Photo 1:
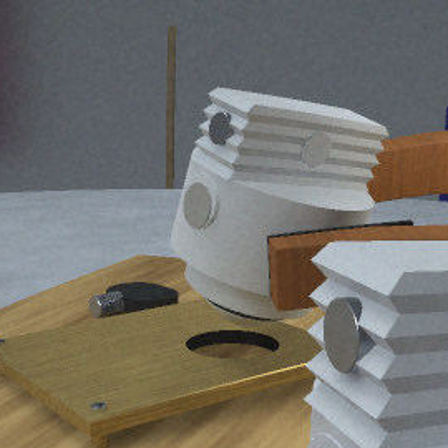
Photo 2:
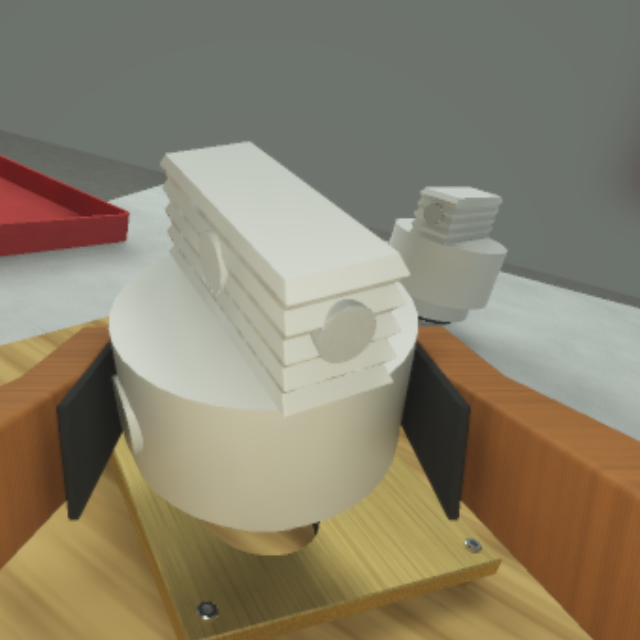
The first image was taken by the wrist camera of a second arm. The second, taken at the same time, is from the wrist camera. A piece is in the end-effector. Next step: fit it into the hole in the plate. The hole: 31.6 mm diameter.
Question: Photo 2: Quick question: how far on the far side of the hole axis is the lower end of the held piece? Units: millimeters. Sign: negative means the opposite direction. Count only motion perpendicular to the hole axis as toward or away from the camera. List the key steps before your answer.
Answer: Photo 2: leading end at [263, 484], hole at [258, 508]
Photo 1: leading end at [240, 317], hole at [232, 343]
Let g be the gap along the axis, d the offset away from photo 2's camera, and s the offset to the right in photo 2
s ≈ -0.2 mm
In photo 2 it looks 5.6 mm out along the axis: 0.78 g + 0.63 d = 5.6
In photo 1 it looks 2.6 mm across the axis (right is positive): -1.0 d - 0.04 s = 2.6
Solving: g = 9.3 mm, d = -2.6 mm
So: -2.6
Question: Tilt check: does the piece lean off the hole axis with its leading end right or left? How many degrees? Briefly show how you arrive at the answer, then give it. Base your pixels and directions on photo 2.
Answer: Leading end at [263, 484]
50 mm back along its center line: [263, 310]
If it were straight, that would be at [312, 292]
The difference has a component of 41.0 px left
At about 5.02 px/mm, that's 41.0 / 5.02 = 8.2 mm
Its upper end leans asin(8.2 / 50) = 9° that way, so its leading end points right
So: right, 9°
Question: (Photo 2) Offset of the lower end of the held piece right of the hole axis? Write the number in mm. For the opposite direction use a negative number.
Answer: -0.2
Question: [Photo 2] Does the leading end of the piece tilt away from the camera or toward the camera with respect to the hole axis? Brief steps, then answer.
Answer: If it were straight, the piece would be seen about 53° from end-on
It's seen about 40° from end-on
Its upper end leans 53 - 40 = 13° toward the camera, so its leading end points away from the camera
So: away
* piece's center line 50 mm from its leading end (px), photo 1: [283, 176]
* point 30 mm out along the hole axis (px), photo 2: [284, 406]
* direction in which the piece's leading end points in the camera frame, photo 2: [0.00, 0.81, 0.59]
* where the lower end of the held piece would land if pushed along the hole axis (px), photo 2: [255, 514]
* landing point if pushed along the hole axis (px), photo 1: [240, 343]
